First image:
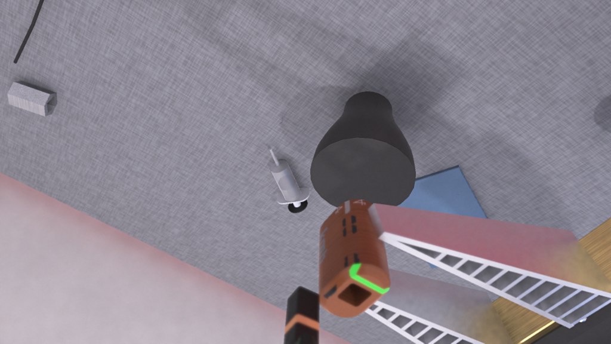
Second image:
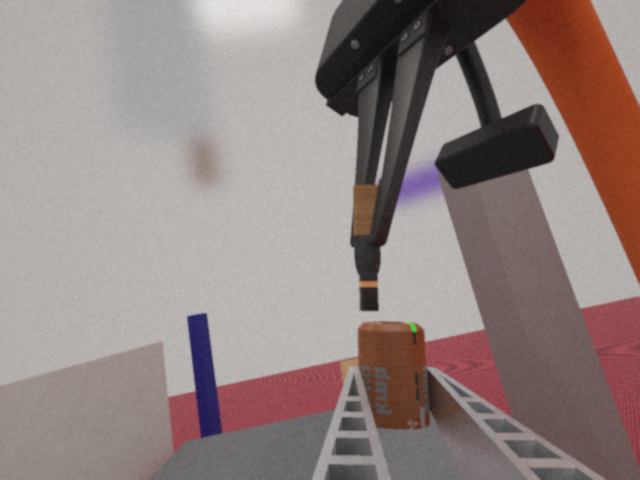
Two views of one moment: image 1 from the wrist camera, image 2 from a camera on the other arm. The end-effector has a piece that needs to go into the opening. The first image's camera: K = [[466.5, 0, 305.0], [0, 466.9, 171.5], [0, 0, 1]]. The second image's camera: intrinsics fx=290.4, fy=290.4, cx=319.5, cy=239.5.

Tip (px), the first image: x=303, y=296
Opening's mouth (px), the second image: x=391, y=322

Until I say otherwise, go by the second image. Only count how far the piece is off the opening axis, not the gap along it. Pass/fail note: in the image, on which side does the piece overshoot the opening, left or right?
Left
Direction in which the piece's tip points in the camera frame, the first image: [0.04, -0.55, 0.83]

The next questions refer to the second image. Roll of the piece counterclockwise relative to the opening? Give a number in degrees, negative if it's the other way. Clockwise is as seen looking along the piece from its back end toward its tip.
+4
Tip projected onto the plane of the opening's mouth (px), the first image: x=304, y=287

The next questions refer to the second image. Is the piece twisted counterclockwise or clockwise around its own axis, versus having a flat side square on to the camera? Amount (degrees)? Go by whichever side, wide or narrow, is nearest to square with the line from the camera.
Hard to tell from this view: probably between 9° clockwise and 19° counterclockwise. A closer look or another angle would help.
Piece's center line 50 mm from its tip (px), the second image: x=365, y=201
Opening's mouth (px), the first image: x=354, y=295
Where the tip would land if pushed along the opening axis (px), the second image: x=369, y=319
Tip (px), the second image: x=369, y=311
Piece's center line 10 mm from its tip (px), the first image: x=302, y=324
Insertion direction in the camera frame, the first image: [0.04, -0.55, 0.83]

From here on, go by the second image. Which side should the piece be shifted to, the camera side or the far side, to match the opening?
The camera side, 13 mm.

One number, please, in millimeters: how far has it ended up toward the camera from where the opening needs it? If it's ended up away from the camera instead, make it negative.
-13 mm
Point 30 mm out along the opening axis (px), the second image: x=388, y=245

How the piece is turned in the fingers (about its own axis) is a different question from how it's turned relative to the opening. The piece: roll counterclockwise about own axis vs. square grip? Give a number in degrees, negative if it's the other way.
-31

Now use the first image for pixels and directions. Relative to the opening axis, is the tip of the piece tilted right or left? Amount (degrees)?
0°
